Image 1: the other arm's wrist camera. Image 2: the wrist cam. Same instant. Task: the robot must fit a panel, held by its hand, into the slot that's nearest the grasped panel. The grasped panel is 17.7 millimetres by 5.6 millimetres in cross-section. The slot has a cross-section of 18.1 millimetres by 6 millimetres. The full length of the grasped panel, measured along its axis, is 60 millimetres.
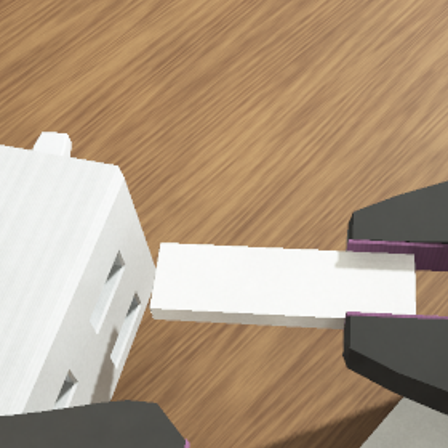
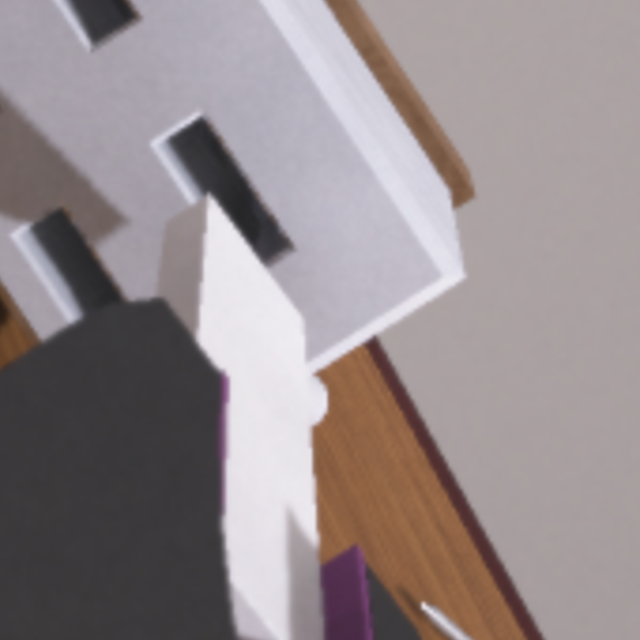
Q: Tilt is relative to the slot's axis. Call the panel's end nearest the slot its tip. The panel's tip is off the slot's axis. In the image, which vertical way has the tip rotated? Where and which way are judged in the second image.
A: Up
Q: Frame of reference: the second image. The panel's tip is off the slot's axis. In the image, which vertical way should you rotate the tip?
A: Down
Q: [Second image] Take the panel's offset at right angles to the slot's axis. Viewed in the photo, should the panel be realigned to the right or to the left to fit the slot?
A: Left
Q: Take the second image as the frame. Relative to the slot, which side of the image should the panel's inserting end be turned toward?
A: Right
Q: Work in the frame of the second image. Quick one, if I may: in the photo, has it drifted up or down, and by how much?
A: Down, 6 mm
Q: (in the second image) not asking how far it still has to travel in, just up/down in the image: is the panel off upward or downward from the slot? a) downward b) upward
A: a
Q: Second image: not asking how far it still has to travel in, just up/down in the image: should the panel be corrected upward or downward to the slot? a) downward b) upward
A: b
